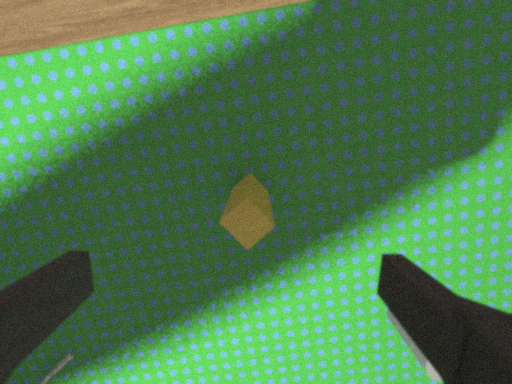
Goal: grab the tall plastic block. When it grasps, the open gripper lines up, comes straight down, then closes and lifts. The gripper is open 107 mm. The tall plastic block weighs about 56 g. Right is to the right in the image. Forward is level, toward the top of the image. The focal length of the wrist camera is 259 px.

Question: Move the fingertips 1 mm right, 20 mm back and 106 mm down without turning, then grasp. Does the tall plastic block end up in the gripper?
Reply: No

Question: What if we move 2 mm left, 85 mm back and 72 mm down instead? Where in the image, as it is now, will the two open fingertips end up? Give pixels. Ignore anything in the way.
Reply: (167, 326) and (317, 327)

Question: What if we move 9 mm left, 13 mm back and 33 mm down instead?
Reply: (117, 261) and (327, 263)

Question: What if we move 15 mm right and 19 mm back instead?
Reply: (137, 316) and (412, 318)

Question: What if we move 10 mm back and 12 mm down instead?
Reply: (112, 277) and (363, 279)

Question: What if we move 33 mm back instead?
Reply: (103, 346) and (370, 348)

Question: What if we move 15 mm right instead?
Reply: (132, 271) and (419, 274)

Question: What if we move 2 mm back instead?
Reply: (92, 277) and (378, 279)
